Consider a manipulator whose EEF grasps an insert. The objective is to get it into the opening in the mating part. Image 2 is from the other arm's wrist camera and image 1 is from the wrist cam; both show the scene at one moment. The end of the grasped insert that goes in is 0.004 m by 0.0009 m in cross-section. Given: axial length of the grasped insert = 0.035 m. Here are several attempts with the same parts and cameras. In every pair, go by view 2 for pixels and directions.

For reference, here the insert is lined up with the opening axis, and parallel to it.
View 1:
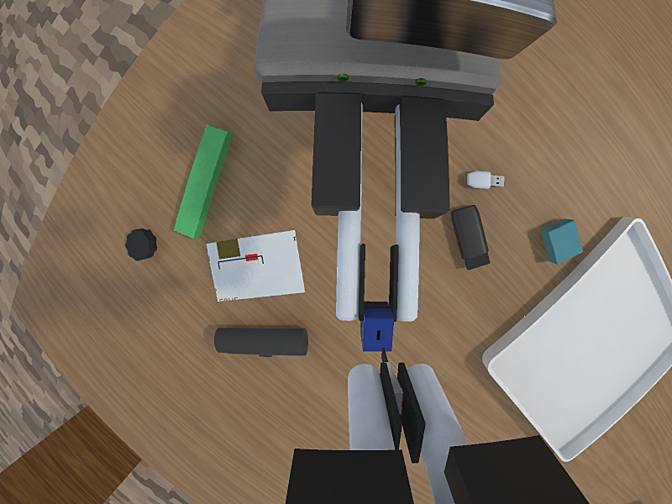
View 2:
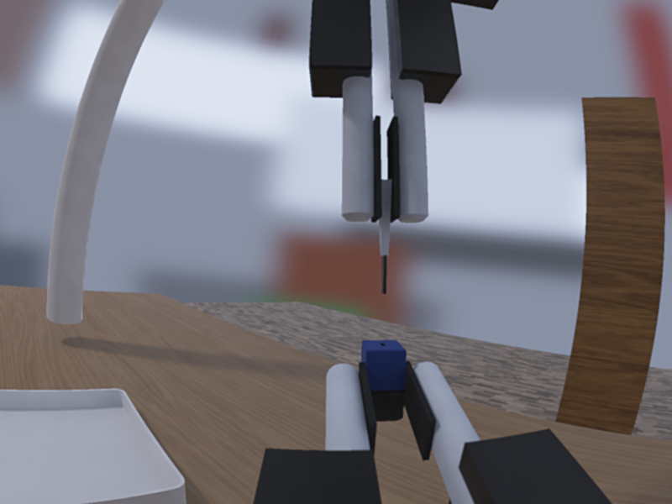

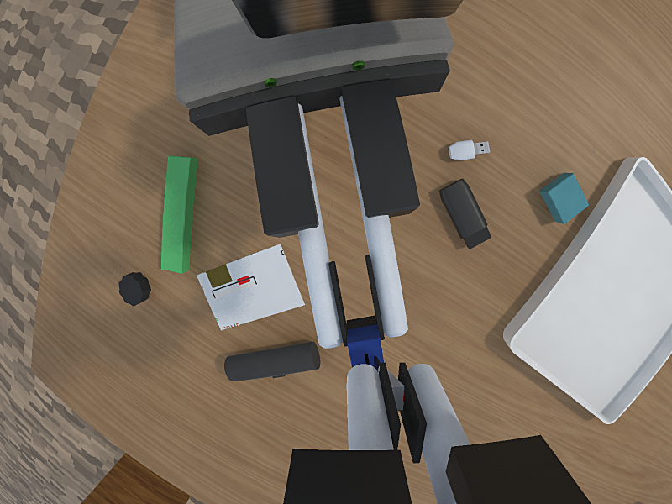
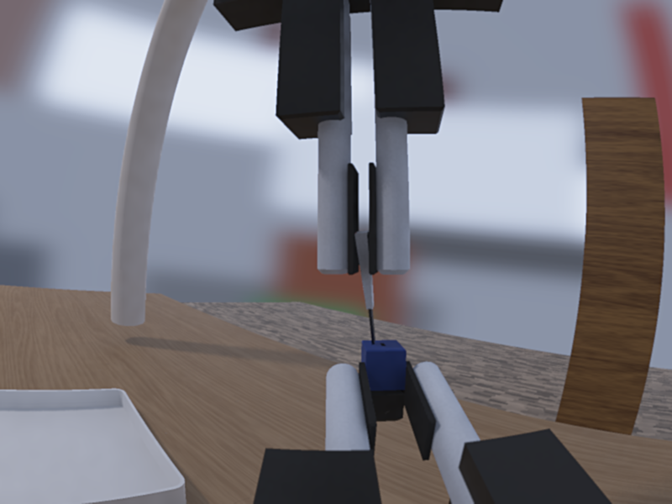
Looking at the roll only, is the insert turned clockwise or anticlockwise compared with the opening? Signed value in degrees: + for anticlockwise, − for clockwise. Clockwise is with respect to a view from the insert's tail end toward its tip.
-12
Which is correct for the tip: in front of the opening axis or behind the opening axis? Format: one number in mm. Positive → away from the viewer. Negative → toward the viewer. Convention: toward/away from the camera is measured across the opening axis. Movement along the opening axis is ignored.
0.7
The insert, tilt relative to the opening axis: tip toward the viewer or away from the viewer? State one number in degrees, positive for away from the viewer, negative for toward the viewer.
10
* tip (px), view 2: [373, 342]
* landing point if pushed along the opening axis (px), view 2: [373, 343]

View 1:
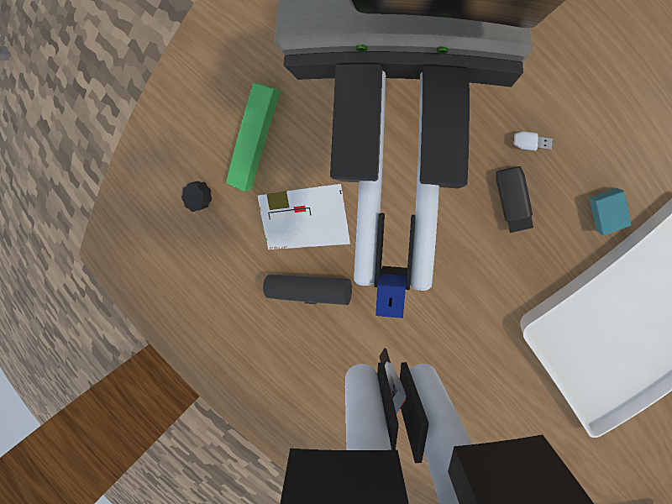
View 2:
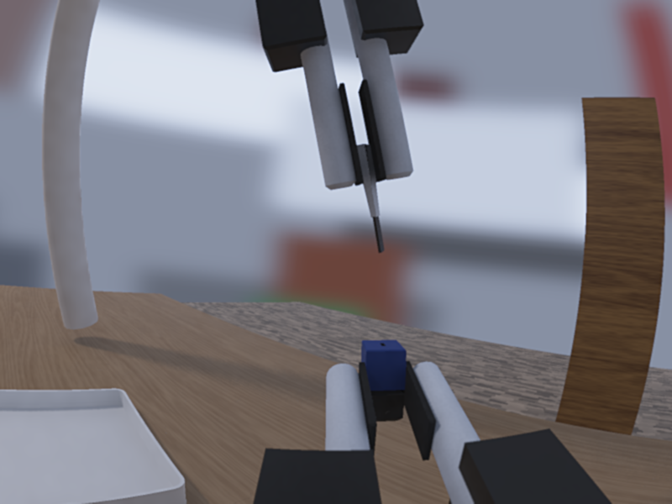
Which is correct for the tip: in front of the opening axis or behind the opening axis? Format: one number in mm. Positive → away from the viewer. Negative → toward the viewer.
5.8
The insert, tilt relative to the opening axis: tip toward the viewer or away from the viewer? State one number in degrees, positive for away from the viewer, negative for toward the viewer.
12
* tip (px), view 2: [381, 251]
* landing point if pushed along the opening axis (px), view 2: [380, 340]

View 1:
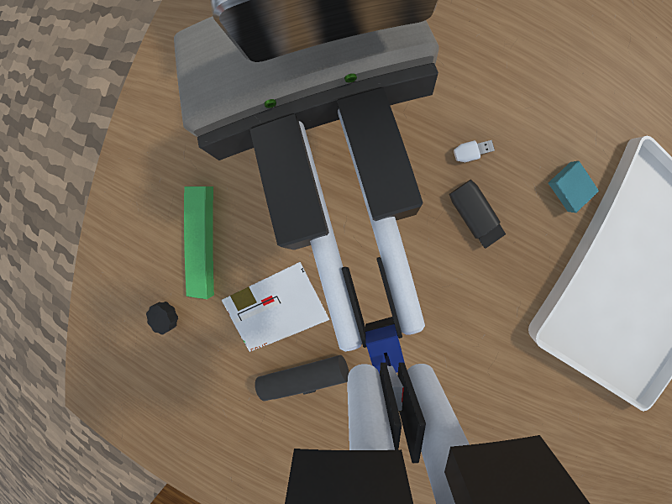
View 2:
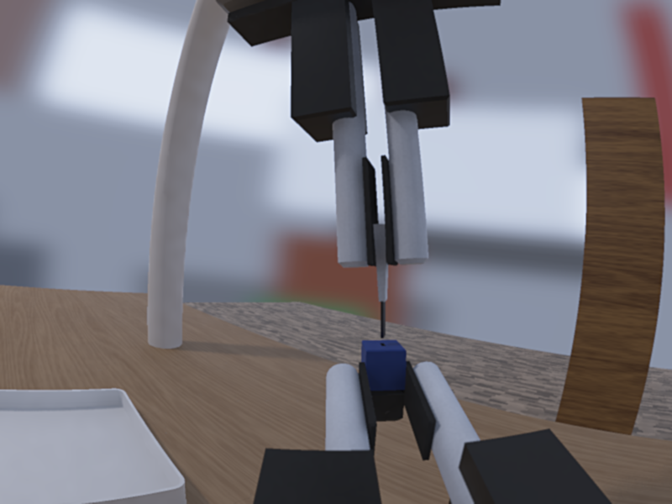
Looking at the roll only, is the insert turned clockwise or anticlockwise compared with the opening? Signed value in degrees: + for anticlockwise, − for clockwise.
-18
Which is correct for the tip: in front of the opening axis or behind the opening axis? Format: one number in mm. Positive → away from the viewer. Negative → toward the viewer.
0.0
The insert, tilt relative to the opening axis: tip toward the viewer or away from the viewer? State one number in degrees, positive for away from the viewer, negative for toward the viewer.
7
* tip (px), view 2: [383, 336]
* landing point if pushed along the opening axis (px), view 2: [382, 344]

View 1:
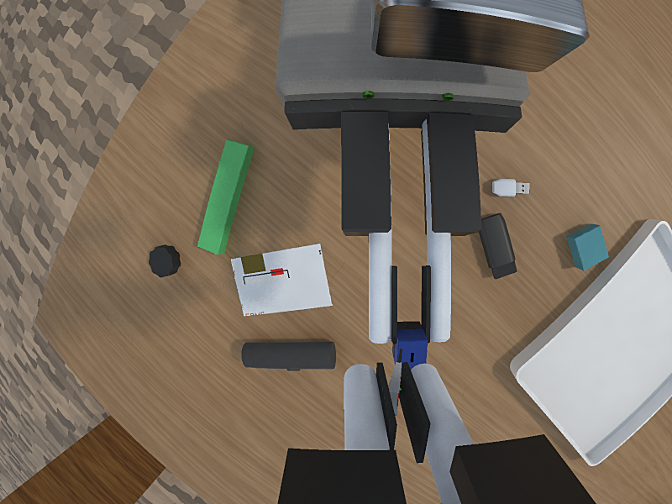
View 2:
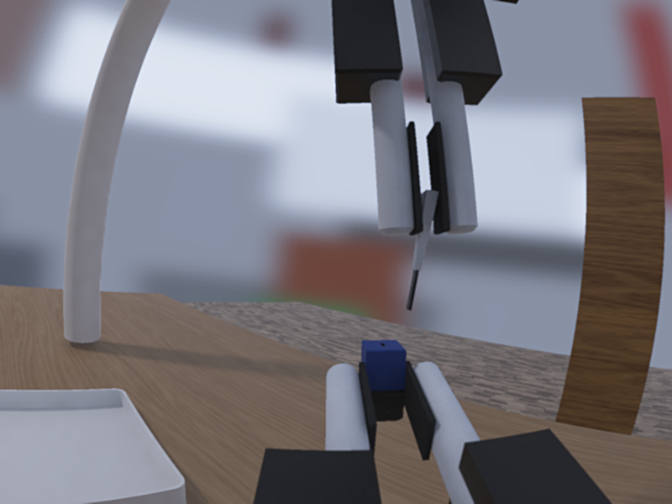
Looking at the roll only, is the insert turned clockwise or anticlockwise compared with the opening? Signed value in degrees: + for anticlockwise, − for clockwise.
-2
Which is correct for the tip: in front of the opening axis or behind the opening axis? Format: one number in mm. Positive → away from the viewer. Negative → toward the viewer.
-6.6
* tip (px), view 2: [408, 309]
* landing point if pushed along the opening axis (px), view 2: [407, 349]
